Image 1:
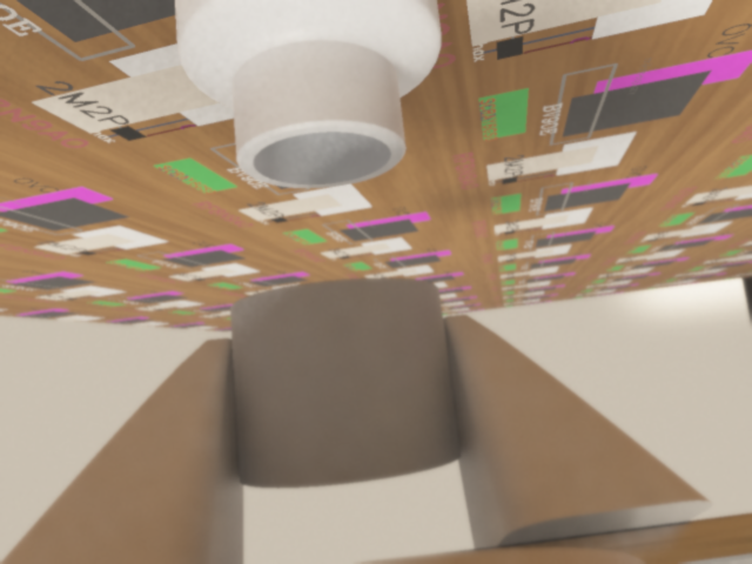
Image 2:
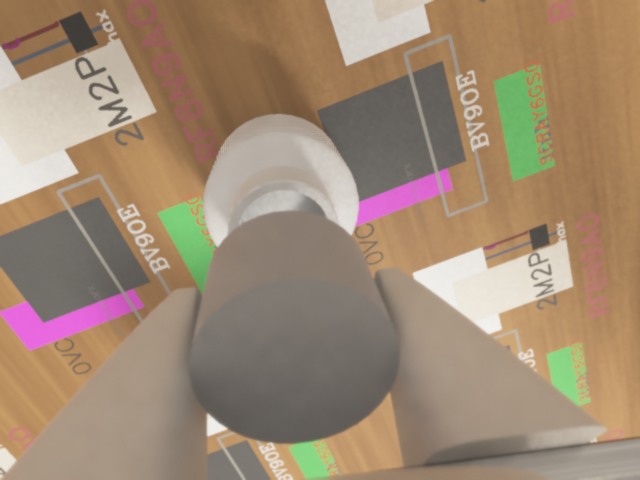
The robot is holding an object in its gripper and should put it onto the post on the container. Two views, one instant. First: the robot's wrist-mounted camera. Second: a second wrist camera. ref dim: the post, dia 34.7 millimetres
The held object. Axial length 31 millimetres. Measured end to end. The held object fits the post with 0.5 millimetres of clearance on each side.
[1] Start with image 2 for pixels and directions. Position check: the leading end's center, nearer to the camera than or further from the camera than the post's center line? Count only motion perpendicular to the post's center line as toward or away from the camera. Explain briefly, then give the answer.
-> Image 2: leading end at (288, 284), post at (284, 234)
Image 1: leading end at (336, 300), post at (323, 161)
Let g be the gap along the axis, d the offset away from image 2's camera, and s the offset to the right in image 2
s ≈ -0.1 mm
In image 2 it looks 12.7 mm out along the axis: 0.39 g + 0.92 d = 12.7
In image 1 it looks 26.9 mm out along the axis: 0.93 g - 0.37 d = 26.9
Solving: g = 29.4 mm, d = 1.3 mm
Answer: Further
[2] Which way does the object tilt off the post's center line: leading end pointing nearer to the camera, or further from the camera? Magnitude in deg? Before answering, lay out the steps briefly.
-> Leading end at (288, 284)
30 mm back along its center line: (296, 364)
If it were straight, that would be at (295, 359)
The difference has a component of 5.2 px further from the camera
At about 4.15 px/mm, that's 5.2 / 4.15 = 1.3 mm
Its rear end leans asin(1.3 / 30) = 2° that way, so its leading end points nearer to the camera
Answer: 2° nearer
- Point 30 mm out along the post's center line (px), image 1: (336, 304)
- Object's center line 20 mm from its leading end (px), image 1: (345, 403)
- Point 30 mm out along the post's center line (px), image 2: (288, 281)
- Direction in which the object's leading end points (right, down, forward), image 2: [-0.11, -0.44, 0.89]
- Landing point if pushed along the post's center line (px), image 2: (284, 238)
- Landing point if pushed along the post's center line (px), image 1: (323, 159)
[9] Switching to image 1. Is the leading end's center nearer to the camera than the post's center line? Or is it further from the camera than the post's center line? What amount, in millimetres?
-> 1.3 mm nearer
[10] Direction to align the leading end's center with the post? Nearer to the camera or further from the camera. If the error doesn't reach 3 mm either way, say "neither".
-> neither
